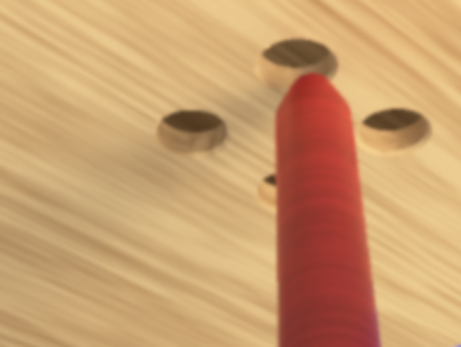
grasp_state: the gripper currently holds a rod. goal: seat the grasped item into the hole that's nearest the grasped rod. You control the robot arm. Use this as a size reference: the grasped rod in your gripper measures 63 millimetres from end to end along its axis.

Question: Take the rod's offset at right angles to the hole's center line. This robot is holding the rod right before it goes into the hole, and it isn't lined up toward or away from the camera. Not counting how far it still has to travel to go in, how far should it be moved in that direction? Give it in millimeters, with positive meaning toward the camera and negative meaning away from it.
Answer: +1.8 mm
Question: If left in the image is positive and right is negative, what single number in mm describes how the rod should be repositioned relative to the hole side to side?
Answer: +1.9 mm
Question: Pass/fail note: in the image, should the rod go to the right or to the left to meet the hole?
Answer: To the left
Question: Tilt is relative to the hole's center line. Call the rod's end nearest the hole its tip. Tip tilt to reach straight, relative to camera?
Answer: 16° toward the camera.
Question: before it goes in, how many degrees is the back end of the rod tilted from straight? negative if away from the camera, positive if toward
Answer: +16°
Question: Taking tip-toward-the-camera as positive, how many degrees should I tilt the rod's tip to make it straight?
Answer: 16 degrees
